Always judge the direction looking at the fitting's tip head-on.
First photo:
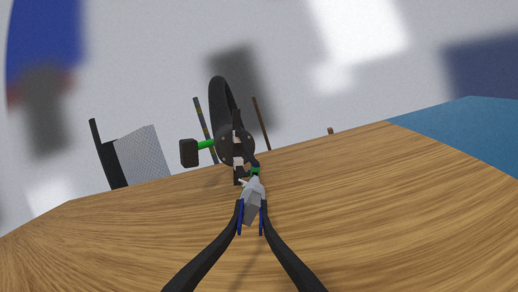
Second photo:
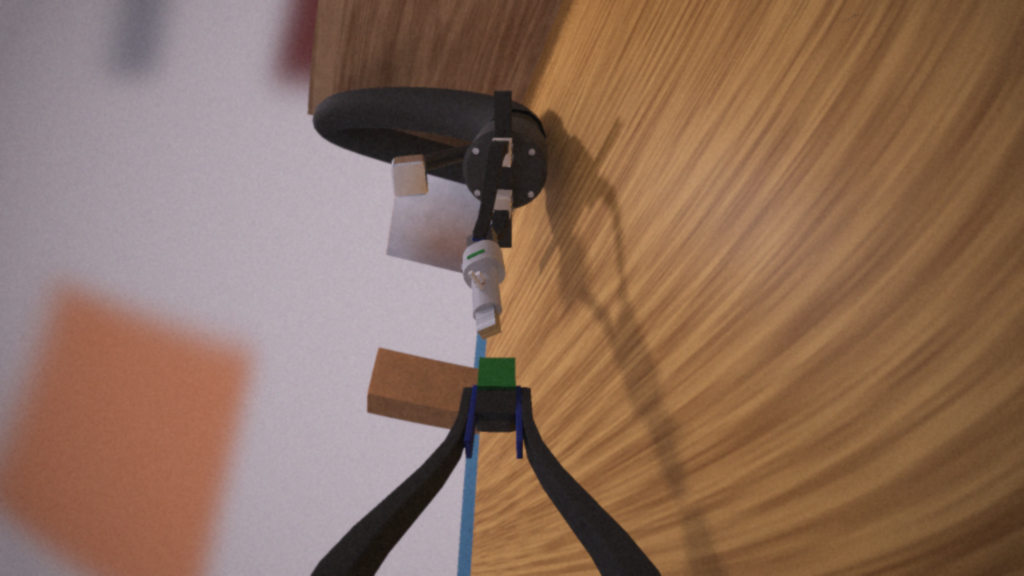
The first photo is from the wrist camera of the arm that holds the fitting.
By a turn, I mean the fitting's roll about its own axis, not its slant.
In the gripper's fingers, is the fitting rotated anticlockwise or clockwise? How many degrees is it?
25.0° anticlockwise

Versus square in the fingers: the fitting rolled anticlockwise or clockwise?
anticlockwise

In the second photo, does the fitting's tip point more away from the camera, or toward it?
toward
